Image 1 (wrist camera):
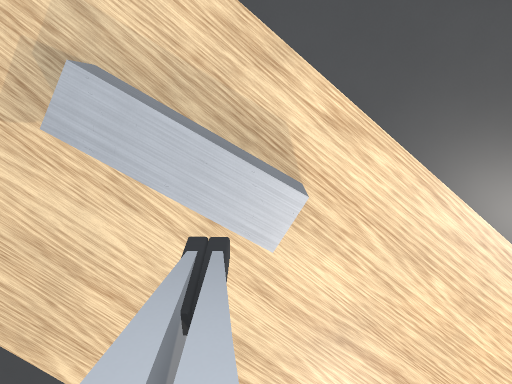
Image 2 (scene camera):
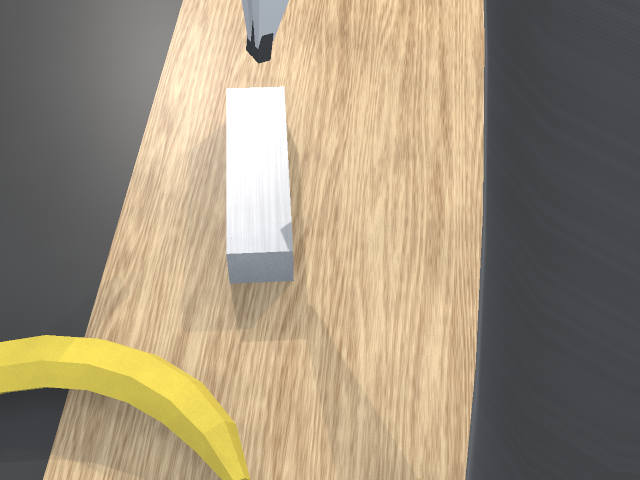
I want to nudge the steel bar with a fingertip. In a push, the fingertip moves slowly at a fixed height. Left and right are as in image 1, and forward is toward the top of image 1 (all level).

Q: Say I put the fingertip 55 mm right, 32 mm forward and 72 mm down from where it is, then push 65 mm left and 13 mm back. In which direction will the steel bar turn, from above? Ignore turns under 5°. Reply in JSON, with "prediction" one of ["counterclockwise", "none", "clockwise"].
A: {"prediction": "clockwise"}
